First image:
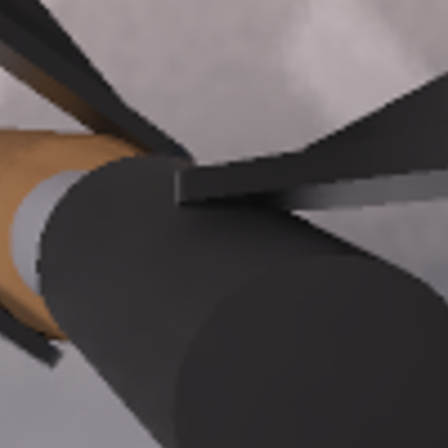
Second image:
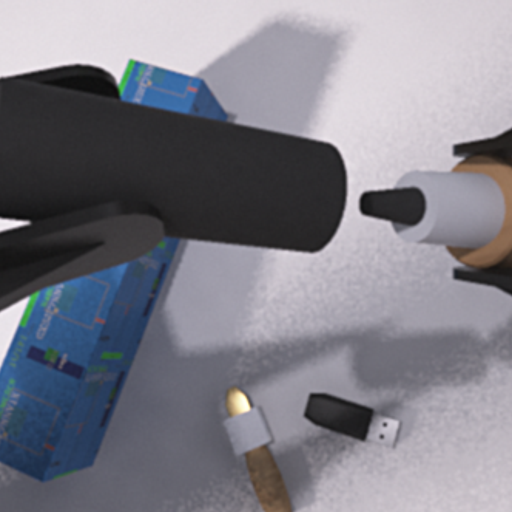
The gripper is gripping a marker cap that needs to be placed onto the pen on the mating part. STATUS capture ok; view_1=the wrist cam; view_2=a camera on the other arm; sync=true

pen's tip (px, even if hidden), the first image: (134, 258)
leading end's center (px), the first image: (143, 260)
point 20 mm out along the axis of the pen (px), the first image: (187, 277)
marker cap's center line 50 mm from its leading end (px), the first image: (325, 403)
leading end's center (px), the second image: (317, 197)
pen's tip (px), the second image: (365, 203)
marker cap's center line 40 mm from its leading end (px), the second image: (69, 159)
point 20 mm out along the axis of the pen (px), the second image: (267, 197)
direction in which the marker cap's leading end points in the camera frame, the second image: [0.89, 0.12, 0.45]
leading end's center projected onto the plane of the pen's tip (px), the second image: (372, 201)
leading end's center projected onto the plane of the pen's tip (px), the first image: (116, 250)

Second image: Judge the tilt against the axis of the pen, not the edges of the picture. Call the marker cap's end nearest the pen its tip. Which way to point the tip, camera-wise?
Away from the camera.

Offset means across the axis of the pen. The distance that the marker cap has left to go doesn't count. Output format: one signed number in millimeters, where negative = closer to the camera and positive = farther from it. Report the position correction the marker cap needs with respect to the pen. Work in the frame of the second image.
2

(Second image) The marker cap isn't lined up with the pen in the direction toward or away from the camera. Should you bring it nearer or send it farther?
Farther

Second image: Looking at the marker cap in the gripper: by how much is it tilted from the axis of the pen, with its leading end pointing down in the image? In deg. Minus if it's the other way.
4
